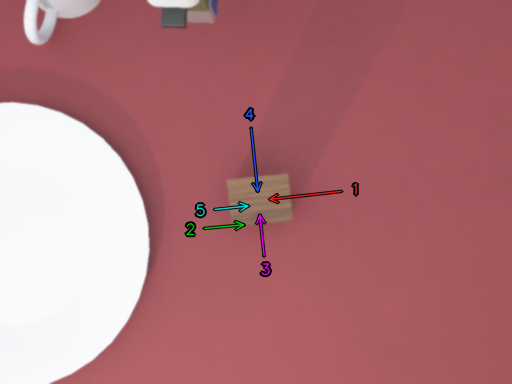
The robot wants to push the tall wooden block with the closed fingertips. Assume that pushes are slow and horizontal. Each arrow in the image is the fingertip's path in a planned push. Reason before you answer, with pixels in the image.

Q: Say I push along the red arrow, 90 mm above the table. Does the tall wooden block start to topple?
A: Center of mass: (259, 202)
Path: (341, 191) to (269, 199)
The push is 90 mm up, and the edge of the base is 23 mm past the center of mass.
Tipping takes table friction over about 0.3, and most tables have more.
Answer: Yes
